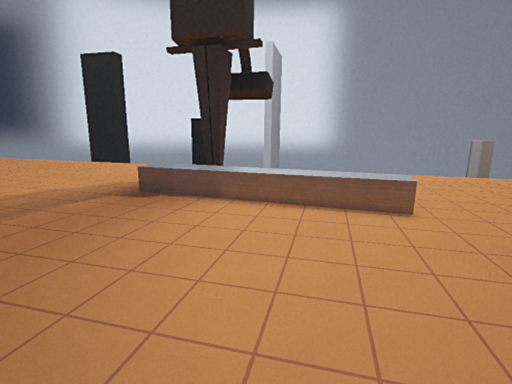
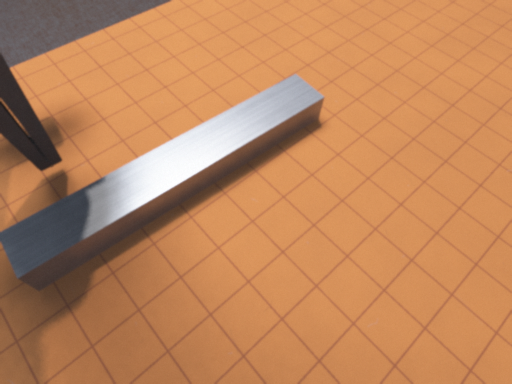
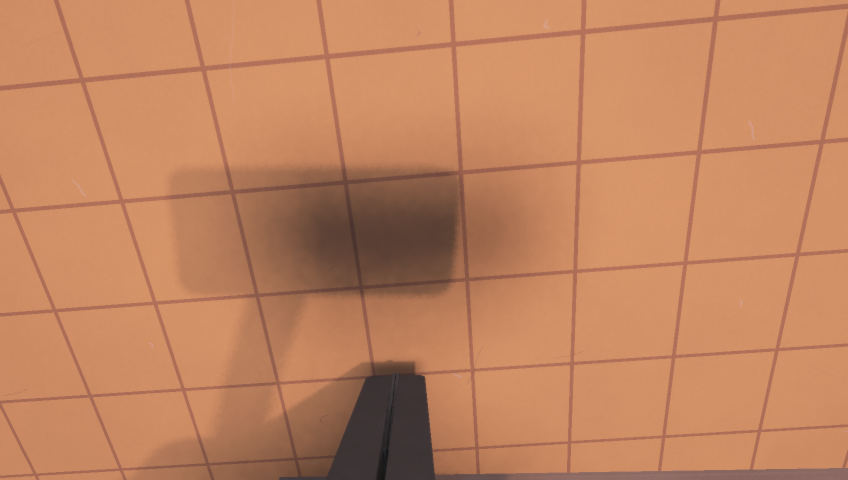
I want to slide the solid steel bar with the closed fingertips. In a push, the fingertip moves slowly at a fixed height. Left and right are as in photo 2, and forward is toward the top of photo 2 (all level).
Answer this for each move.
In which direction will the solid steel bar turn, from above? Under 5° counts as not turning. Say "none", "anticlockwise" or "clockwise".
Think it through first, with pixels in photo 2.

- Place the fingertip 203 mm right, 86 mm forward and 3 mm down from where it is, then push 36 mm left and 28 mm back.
Center of mass: (187, 165)
Path: (334, 86) to (292, 109)
The line of the push goes through the center of mass.
That leaves almost no lever to turn it.
Answer: none
